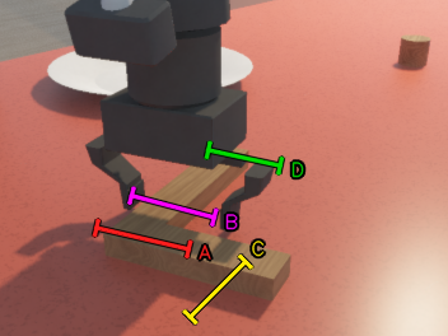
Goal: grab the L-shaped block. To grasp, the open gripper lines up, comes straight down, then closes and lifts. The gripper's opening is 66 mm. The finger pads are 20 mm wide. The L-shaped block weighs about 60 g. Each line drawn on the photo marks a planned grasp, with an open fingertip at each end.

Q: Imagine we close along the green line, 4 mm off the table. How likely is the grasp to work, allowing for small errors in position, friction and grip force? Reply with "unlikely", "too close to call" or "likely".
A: likely
